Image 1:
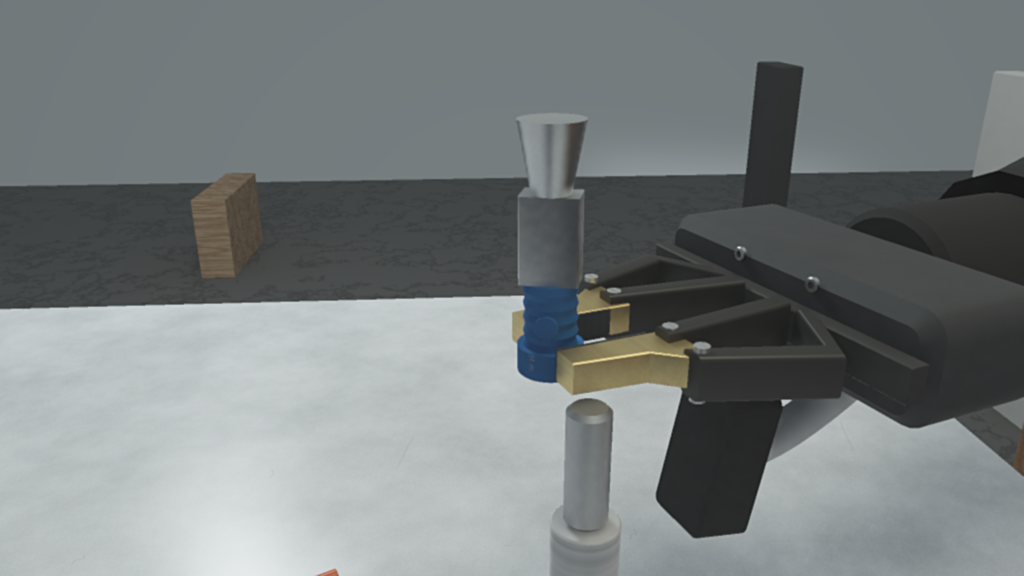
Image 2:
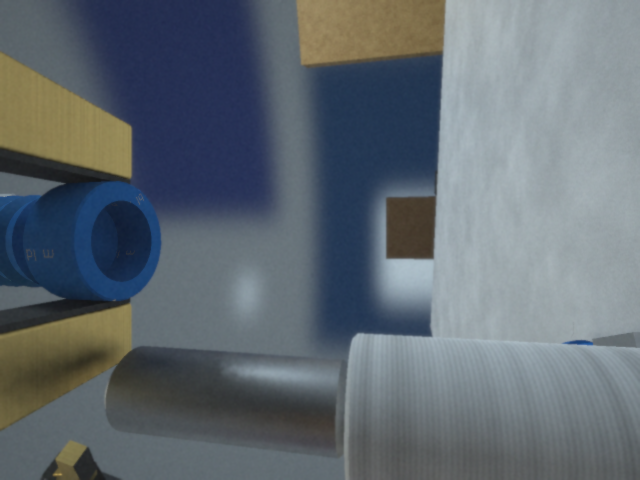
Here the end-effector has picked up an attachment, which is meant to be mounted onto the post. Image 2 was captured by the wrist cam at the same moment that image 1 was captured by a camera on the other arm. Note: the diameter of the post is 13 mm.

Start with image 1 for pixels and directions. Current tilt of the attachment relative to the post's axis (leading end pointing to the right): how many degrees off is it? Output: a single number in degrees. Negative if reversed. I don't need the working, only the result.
0.5

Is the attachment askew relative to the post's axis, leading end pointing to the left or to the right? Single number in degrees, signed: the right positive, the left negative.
0.5

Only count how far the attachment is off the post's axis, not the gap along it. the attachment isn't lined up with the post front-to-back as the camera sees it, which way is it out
back, away from the camera

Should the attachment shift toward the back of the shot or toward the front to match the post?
Toward the front

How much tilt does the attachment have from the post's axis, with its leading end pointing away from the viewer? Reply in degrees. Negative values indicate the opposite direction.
0.3
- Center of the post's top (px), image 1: (589, 406)
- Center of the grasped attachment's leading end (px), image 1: (550, 368)
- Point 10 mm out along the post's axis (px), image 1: (590, 373)
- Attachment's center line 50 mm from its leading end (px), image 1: (551, 204)
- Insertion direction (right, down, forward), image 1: [0.00, 0.94, 0.35]
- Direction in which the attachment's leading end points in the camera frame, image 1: [0.01, 0.94, 0.35]
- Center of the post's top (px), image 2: (128, 386)
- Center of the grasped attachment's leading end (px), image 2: (124, 241)
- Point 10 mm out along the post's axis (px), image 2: (77, 381)
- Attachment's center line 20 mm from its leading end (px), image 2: (27, 241)
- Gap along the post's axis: 1 mm
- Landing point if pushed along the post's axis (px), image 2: (128, 241)
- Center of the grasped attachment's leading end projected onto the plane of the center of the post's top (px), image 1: (550, 370)
